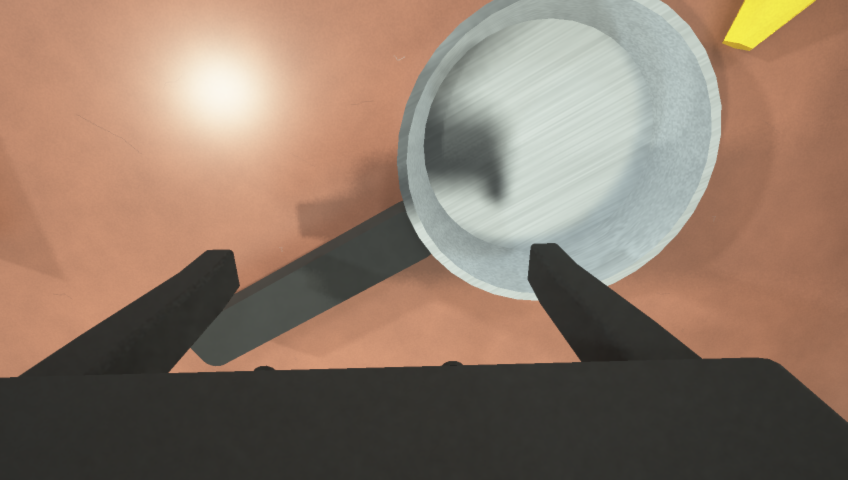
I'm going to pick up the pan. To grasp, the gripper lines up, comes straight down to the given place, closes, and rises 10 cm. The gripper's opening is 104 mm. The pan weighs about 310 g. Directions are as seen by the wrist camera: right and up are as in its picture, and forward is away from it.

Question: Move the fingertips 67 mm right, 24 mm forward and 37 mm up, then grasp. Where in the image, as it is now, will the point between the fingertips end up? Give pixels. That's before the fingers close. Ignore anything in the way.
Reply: (553, 172)

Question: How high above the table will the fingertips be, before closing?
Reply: 14 mm

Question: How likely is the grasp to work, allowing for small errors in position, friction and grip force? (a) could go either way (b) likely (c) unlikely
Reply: c
